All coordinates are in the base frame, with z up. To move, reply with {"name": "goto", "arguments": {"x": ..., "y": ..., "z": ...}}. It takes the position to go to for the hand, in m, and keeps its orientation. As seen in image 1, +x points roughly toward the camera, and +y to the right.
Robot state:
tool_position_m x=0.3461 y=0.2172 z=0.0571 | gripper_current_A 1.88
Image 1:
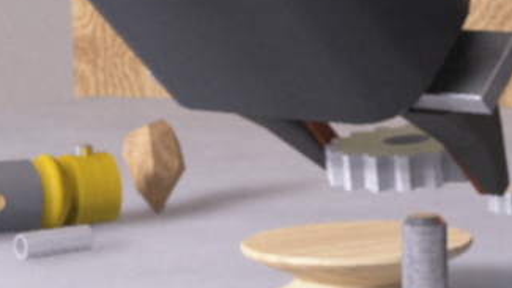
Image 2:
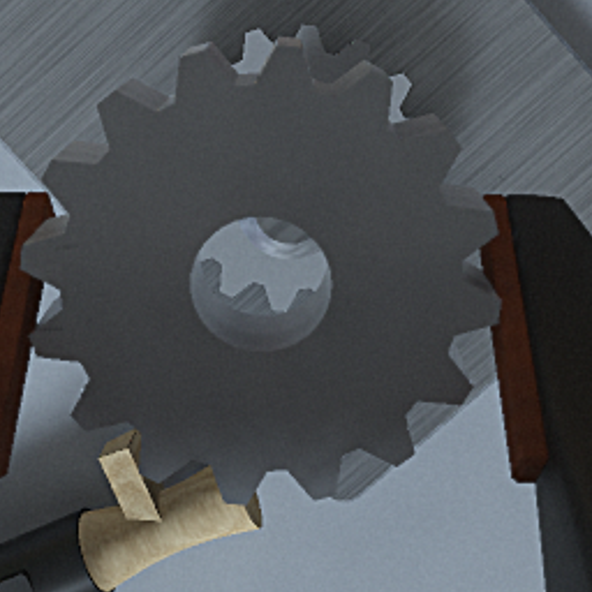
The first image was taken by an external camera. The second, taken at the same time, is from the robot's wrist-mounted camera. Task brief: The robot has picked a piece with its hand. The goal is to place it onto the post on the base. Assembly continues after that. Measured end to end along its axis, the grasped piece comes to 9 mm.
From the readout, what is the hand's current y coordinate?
0.2172
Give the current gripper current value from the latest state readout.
1.88 A
